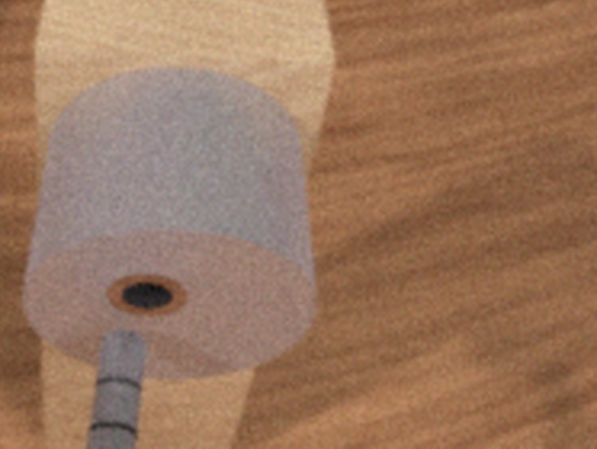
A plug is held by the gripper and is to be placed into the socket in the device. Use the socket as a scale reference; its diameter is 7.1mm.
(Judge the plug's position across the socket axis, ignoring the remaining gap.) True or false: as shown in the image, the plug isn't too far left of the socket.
False

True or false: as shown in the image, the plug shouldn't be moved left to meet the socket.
True

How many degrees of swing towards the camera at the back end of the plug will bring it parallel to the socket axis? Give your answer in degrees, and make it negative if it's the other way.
-4

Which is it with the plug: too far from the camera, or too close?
Too far from the camera, 7.7 mm.

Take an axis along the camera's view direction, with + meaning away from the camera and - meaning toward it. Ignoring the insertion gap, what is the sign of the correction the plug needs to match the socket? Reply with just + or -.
-
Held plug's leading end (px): (124, 337)
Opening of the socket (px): (147, 295)
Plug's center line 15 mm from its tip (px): (114, 423)
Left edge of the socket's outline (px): (121, 294)
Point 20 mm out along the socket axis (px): (139, 418)
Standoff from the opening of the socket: 0.0027 m
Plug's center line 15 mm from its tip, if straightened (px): (118, 427)
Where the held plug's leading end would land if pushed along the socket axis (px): (126, 322)
